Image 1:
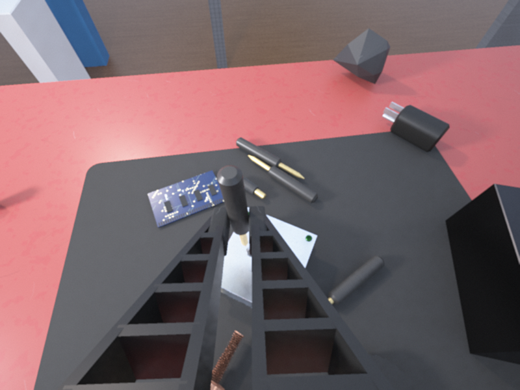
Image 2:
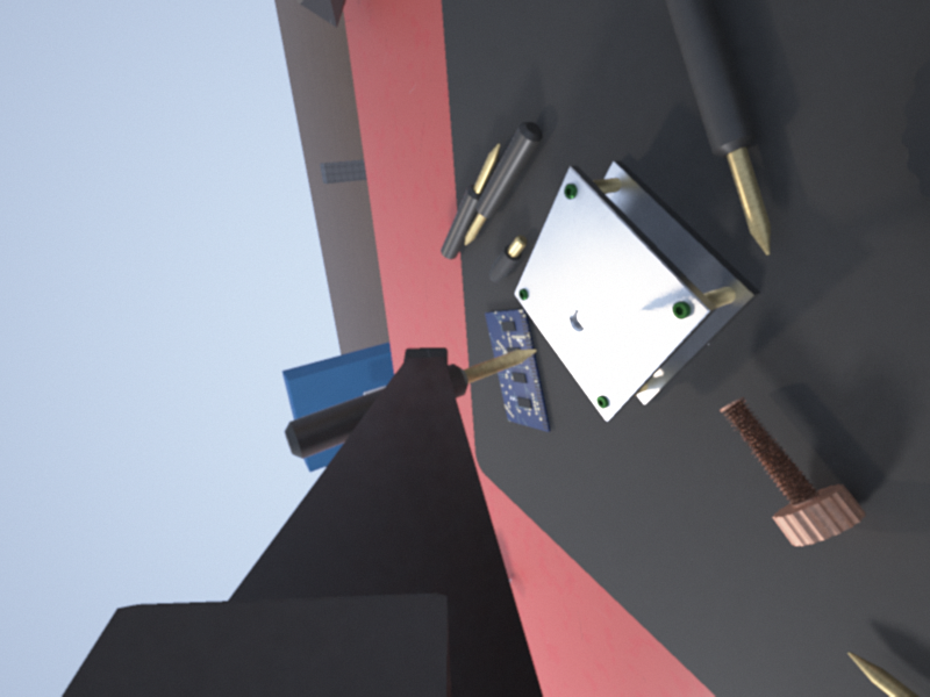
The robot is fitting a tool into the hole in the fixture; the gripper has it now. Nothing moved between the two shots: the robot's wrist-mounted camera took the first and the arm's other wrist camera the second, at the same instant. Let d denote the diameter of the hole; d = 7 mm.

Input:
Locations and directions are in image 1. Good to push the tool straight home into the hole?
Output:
No. Swing the tool's tail end 2 degrees right, pivoting on its tip. Shift the tool 4.0 mm right and 4.0 mm away from the camera. Then push it straight in.
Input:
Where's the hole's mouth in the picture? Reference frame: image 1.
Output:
[251, 251]
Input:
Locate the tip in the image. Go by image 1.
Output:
[245, 246]
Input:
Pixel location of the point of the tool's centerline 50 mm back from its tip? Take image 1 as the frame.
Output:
[237, 210]
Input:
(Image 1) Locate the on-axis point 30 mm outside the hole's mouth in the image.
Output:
[250, 234]
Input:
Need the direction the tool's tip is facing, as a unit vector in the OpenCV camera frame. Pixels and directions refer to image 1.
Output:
[0.04, 0.52, 0.85]
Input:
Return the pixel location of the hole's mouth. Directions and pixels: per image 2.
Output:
[577, 320]
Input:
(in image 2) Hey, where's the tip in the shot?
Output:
[535, 350]
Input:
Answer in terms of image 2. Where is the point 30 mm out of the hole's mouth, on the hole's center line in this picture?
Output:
[508, 341]
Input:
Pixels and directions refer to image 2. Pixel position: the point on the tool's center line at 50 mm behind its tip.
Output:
[399, 401]
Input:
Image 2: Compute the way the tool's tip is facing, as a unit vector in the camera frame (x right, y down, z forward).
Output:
[0.85, -0.29, 0.43]
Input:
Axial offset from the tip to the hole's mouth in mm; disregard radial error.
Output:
21.7 mm
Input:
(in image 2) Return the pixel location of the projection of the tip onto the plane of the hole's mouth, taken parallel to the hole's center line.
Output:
[584, 334]
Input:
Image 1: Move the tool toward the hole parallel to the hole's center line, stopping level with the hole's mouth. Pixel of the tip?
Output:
[246, 257]
